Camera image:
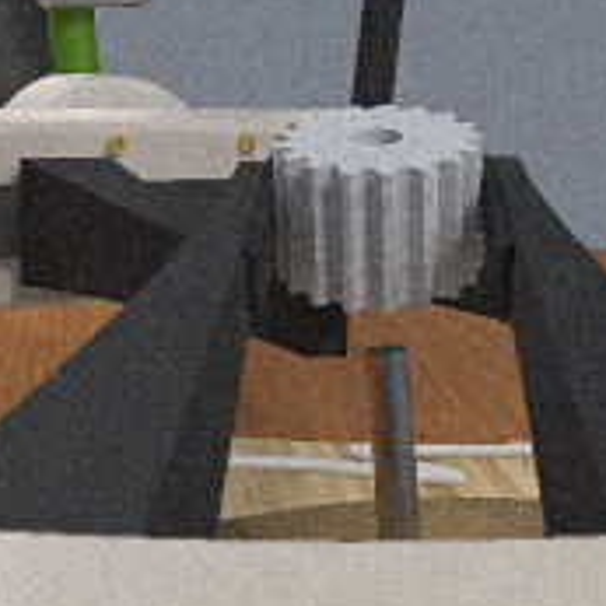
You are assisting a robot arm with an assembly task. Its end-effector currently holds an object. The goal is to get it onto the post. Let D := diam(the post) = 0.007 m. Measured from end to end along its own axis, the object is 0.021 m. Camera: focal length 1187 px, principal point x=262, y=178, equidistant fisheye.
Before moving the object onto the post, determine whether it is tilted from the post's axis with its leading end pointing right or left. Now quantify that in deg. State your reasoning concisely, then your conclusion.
Leading end at x=379, y=267
20 mm back along its center line: x=377, y=144
If it were straight, that would be at x=367, y=137
The difference has a component of 9.2 px right
At about 6.65 px/mm, that's 9.2 / 6.65 = 1.4 mm
Its rear end leans asin(1.4 / 20) = 4° that way, so its leading end points left
Answer: left, 4 deg

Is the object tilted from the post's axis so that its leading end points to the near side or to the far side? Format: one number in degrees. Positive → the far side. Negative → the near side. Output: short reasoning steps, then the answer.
If it were straight, the object would be seen about 82° from end-on
It's seen about 64° from end-on
Its rear end leans 82 - 64 = 18° to the near side, so its leading end points to the far side
Answer: 18
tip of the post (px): x=385, y=349
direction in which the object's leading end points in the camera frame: [0.05, 0.93, 0.36]
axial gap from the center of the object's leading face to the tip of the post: 13.7 mm
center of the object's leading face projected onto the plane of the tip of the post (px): x=386, y=353
